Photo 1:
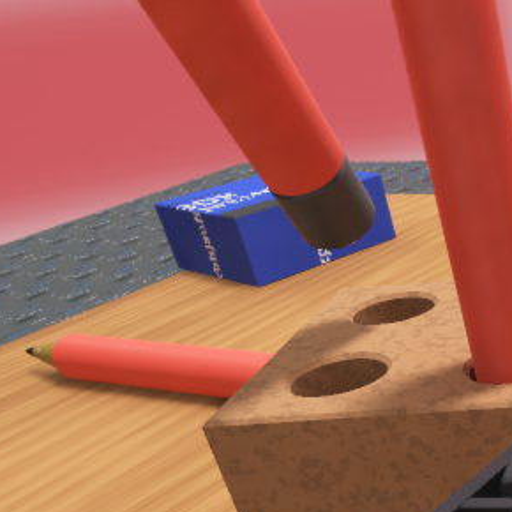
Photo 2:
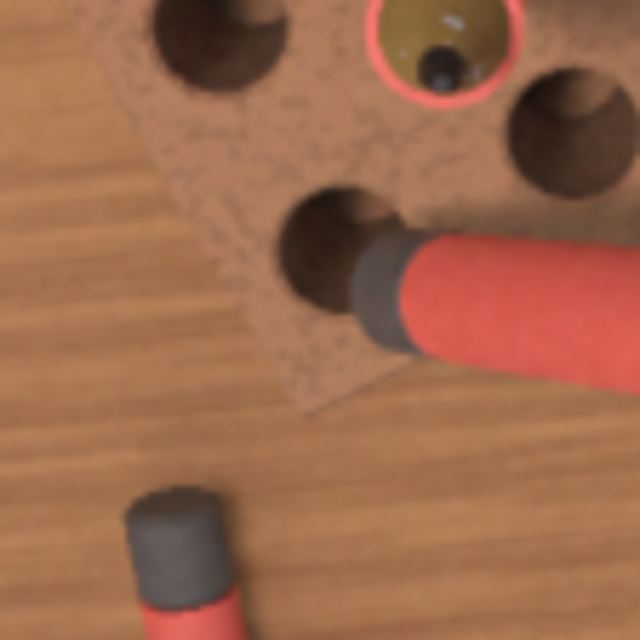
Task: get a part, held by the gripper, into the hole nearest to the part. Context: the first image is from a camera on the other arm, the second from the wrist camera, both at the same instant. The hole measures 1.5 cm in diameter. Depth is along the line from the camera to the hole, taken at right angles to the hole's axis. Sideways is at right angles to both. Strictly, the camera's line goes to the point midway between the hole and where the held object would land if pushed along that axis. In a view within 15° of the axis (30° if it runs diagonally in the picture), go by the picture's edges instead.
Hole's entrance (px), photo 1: [392, 307]
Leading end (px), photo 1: [340, 224]
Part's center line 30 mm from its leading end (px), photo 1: [243, 70]
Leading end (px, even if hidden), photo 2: [403, 290]
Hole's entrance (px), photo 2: [344, 252]
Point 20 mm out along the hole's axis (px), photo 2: [335, 306]
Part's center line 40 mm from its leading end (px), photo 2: [593, 314]
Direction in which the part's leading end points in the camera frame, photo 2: [-0.51, 0.05, 0.86]
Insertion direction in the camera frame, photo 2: [-0.06, -0.18, 0.98]
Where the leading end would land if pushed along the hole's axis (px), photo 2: [407, 244]
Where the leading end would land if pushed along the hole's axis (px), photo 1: [368, 321]

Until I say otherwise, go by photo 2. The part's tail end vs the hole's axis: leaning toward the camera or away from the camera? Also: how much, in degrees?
Toward, 17°

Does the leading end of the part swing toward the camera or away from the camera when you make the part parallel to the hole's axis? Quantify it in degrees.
Toward, 17°

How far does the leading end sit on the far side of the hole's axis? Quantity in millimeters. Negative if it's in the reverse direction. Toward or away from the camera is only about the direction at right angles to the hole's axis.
-1.9

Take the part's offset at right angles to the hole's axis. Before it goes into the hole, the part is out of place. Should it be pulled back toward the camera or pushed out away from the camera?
Pushed out

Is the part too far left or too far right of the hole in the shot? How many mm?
Right, 6.8 mm

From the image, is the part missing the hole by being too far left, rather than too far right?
No

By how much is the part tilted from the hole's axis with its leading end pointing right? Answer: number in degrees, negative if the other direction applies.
-25
